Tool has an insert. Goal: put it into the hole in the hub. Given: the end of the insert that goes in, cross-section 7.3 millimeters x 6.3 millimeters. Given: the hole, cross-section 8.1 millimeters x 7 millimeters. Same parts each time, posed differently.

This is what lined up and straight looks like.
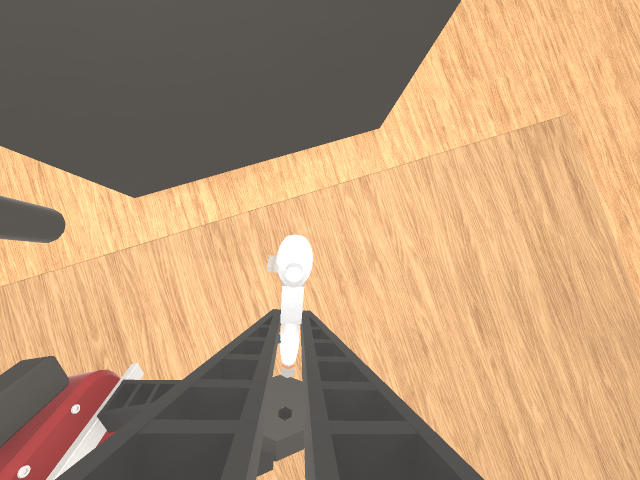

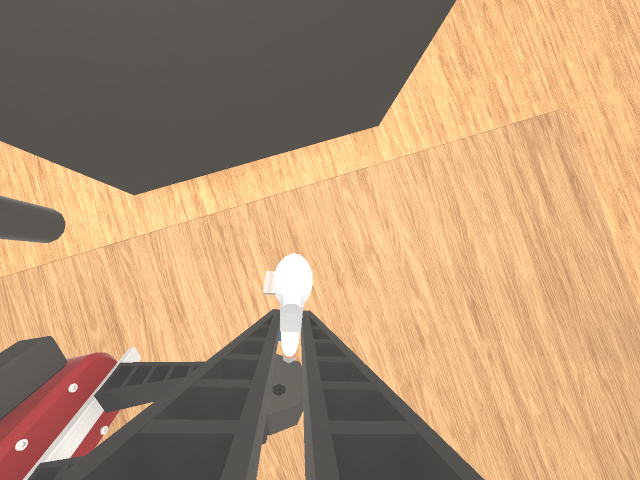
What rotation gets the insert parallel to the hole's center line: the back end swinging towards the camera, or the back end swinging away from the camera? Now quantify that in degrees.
away, 20°
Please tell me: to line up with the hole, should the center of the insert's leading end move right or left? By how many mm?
left, 4.6 mm
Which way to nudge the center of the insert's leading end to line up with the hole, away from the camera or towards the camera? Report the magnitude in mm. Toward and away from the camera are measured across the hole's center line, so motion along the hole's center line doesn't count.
towards, 3.8 mm
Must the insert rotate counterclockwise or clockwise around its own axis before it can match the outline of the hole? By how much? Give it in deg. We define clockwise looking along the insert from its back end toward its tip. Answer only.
0°

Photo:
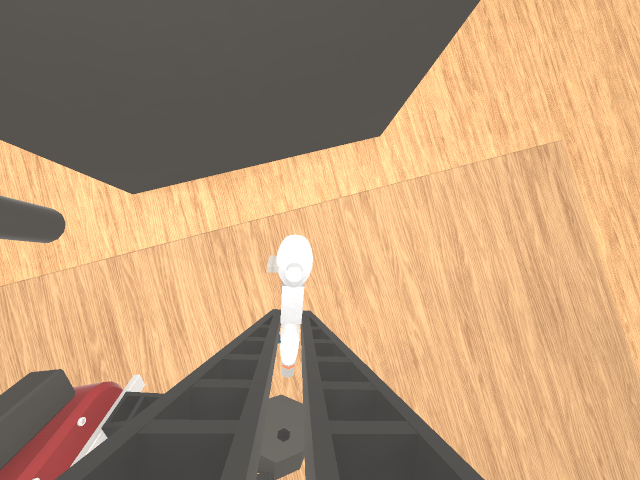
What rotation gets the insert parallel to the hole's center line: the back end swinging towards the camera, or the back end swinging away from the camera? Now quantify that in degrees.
0°
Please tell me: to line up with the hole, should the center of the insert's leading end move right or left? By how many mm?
right, 2.2 mm
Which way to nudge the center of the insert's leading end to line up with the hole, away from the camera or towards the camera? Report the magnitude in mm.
away, 2.3 mm
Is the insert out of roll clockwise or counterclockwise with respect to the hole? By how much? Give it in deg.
counterclockwise, 1°

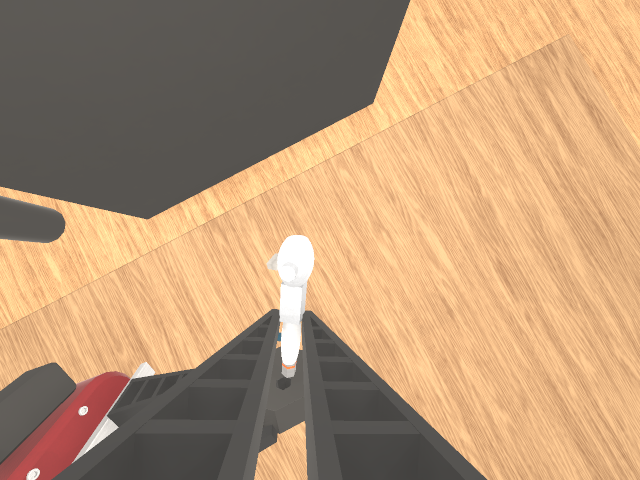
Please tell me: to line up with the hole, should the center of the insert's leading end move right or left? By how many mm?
left, 3.4 mm
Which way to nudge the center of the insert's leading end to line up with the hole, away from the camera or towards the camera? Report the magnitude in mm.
towards, 1.5 mm
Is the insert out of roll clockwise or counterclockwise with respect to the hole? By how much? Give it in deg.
clockwise, 14°

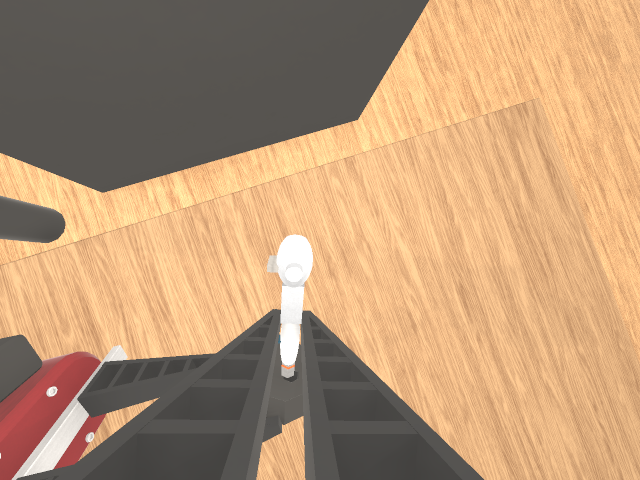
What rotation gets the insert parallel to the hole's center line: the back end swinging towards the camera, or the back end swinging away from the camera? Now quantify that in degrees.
0°
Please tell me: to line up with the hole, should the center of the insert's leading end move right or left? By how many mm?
right, 1.8 mm
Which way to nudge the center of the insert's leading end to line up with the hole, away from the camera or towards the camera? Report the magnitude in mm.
away, 0.9 mm
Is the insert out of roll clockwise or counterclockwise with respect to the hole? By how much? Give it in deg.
clockwise, 5°

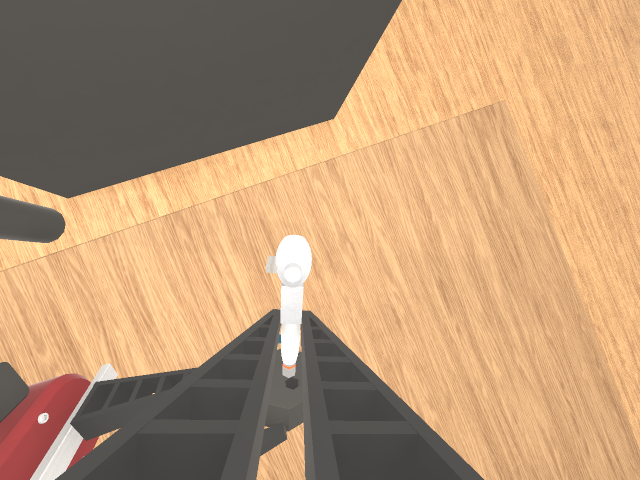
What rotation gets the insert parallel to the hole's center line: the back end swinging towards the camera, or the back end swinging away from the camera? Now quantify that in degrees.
0°
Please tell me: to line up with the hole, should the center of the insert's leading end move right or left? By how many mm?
right, 2.1 mm
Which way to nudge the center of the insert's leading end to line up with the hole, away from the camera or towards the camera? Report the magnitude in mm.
away, 2.9 mm
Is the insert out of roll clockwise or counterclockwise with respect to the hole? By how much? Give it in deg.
clockwise, 10°
